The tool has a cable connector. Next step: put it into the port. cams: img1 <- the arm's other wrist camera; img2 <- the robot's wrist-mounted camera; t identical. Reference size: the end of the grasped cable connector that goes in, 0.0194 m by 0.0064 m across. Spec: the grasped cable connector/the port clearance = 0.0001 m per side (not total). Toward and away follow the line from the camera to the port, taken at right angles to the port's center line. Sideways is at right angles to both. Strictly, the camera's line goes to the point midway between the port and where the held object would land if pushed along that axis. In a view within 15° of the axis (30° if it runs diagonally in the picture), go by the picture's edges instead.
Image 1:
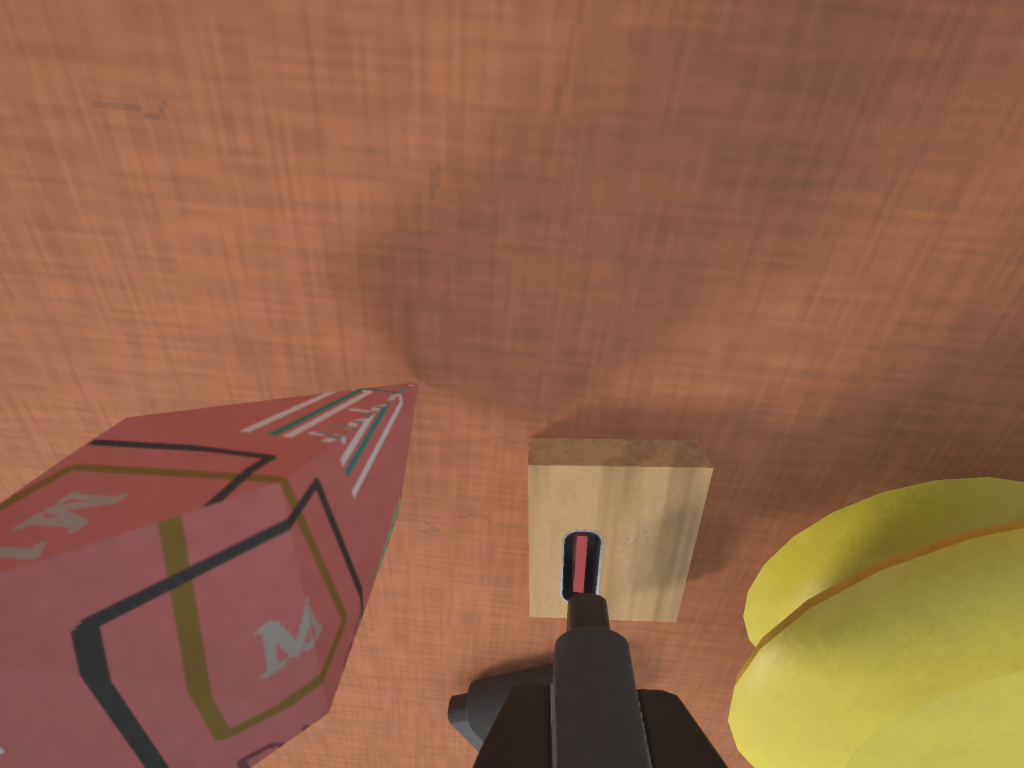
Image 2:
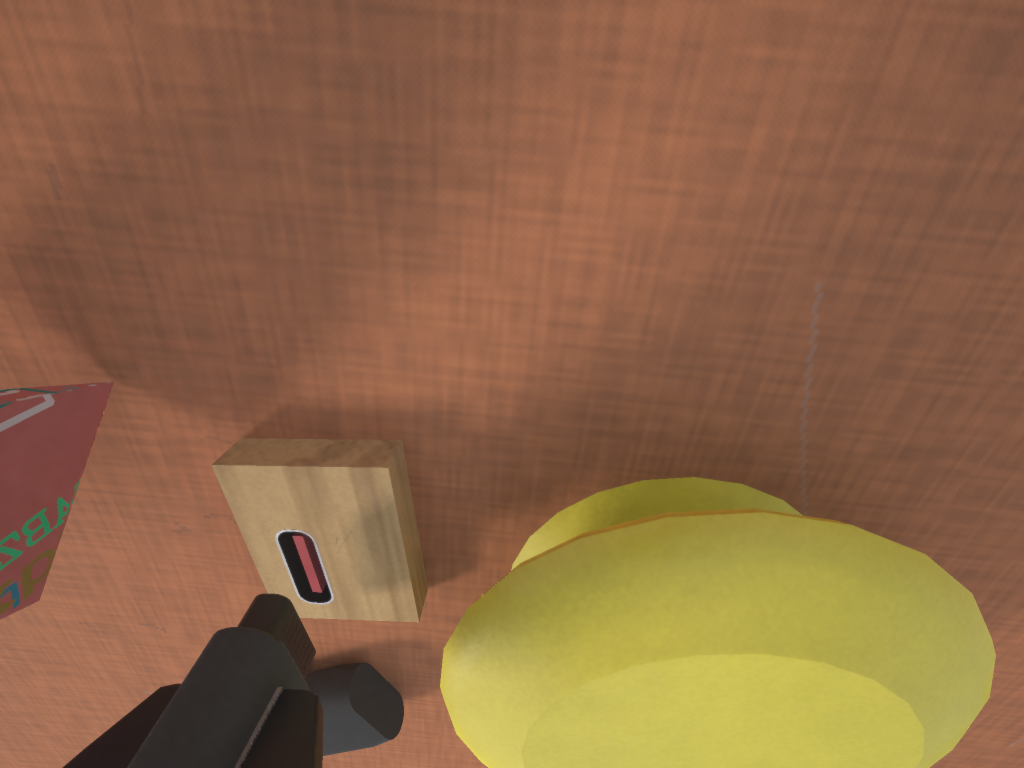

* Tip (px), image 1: [584, 625]
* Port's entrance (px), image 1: [580, 568]
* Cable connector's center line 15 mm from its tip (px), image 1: [593, 729]
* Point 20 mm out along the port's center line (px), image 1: [592, 683]
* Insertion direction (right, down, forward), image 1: [0.06, -0.46, 0.89]
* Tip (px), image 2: [287, 625]
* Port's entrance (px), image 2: [305, 568]
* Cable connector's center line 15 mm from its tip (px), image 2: [235, 729]
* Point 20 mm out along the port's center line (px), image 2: [239, 683]
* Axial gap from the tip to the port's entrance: 8.7 mm
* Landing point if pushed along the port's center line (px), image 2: [311, 582]
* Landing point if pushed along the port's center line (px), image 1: [580, 582]
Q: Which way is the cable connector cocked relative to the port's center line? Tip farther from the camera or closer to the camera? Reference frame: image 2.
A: Closer
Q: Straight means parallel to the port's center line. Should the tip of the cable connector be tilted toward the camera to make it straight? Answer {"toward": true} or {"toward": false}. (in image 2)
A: {"toward": false}
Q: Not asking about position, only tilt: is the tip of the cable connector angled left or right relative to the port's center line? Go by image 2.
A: Left
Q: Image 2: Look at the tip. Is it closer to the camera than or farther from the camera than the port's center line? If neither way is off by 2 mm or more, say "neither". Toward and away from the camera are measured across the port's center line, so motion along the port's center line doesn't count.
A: Farther
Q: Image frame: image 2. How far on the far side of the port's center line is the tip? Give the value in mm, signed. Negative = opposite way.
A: 3.2
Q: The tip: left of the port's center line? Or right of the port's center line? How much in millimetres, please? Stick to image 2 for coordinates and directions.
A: Right, 2.1 mm
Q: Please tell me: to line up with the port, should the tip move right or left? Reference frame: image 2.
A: Left
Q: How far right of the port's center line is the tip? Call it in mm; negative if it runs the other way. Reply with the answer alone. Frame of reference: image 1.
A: -0.3
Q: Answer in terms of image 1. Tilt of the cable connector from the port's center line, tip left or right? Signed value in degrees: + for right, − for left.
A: 1
